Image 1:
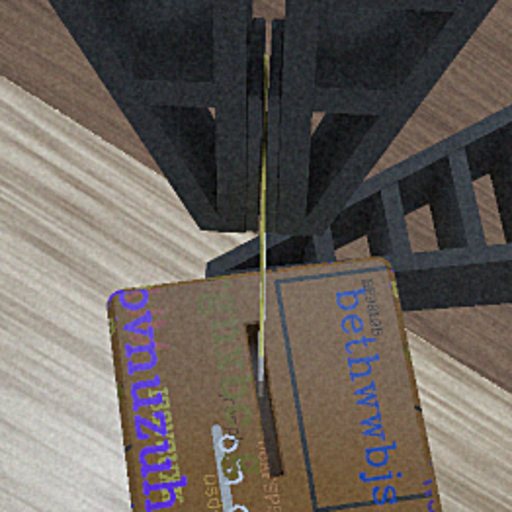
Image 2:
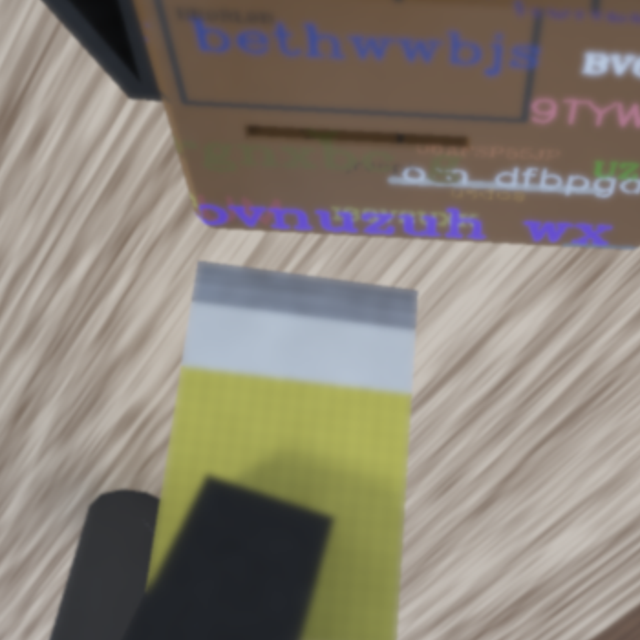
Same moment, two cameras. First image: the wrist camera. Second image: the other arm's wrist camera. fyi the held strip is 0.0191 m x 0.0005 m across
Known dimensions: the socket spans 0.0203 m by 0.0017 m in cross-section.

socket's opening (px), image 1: (264, 398)
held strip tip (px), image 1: (262, 317)
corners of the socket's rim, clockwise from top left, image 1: (245, 324), (258, 322), (283, 474), (270, 476)
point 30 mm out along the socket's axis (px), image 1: (266, 276)
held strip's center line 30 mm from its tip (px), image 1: (264, 159)
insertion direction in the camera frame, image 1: [-0.01, 0.31, 0.95]
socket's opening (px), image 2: (357, 138)
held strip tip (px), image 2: (309, 277)
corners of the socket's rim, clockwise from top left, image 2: (247, 127), (467, 138), (466, 149), (249, 138)
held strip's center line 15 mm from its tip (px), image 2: (292, 435)
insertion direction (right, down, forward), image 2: [0.04, -0.90, 0.44]
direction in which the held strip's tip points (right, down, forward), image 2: [0.04, -0.90, 0.44]
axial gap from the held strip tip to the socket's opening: 15.2 mm
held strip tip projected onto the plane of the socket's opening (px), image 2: (324, 135)
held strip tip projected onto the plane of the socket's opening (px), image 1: (261, 374)
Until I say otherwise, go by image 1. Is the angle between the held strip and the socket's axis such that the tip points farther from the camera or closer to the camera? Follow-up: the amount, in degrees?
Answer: 0°
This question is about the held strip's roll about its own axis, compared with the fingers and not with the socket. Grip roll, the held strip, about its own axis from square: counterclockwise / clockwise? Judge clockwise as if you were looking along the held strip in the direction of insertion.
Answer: counterclockwise
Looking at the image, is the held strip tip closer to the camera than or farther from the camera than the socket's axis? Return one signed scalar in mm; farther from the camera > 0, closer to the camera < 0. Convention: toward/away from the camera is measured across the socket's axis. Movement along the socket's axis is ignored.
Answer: 3.1
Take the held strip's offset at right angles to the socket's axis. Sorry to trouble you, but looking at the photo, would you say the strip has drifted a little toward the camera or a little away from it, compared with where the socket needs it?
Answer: away
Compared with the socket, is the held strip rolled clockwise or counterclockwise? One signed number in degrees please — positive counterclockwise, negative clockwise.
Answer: -9
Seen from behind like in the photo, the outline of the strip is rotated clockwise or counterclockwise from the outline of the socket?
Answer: clockwise
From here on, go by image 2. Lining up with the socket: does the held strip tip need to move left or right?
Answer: right
